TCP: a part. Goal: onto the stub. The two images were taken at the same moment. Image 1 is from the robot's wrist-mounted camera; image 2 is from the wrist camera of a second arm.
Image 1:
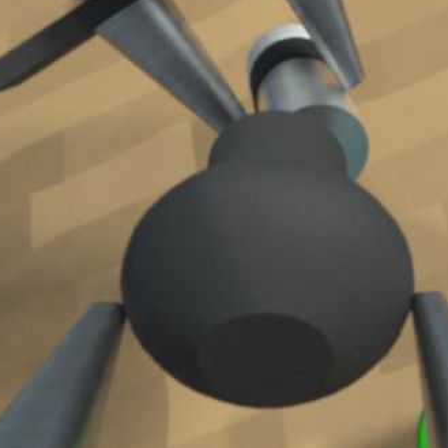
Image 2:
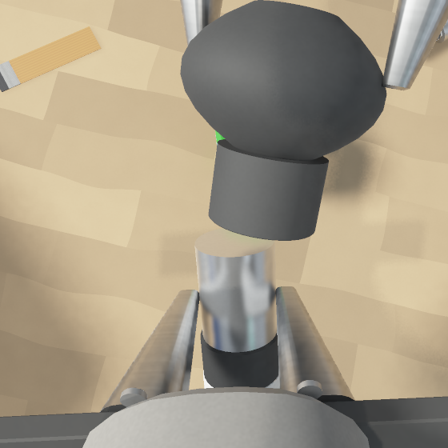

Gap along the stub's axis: 7.7 mm
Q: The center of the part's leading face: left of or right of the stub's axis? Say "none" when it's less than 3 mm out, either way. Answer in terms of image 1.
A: Left
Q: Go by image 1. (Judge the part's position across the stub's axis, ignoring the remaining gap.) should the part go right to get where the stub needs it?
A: yes
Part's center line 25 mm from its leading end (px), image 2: (277, 130)
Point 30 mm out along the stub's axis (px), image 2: (229, 137)
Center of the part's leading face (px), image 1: (278, 168)
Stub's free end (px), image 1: (318, 151)
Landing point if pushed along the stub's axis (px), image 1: (274, 153)
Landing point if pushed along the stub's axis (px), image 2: (263, 247)
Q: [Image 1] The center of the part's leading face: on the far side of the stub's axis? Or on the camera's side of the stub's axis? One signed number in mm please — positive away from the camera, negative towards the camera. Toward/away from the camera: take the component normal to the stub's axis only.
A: -2.5
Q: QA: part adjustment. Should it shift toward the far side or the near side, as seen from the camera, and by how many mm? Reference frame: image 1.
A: Far side, 2.5 mm
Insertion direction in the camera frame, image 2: [0.01, 0.93, 0.36]
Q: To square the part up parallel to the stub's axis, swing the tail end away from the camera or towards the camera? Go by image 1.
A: Towards
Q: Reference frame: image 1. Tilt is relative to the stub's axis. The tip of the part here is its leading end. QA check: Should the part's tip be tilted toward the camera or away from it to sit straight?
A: The tip should be tilted 6° away from the camera.
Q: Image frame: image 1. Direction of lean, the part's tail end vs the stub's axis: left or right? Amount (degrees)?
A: 9° left
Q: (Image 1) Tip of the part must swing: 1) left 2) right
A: 1
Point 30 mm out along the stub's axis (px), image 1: (340, 219)
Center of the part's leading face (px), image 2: (262, 221)
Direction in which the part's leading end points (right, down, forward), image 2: [-0.17, 0.94, 0.30]
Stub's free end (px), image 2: (235, 240)
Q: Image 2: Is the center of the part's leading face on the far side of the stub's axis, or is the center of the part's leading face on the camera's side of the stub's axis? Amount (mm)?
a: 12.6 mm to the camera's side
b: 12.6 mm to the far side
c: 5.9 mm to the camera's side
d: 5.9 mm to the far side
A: c
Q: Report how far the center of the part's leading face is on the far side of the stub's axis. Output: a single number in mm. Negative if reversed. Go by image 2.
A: -5.9
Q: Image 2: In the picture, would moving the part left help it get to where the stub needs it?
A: Yes
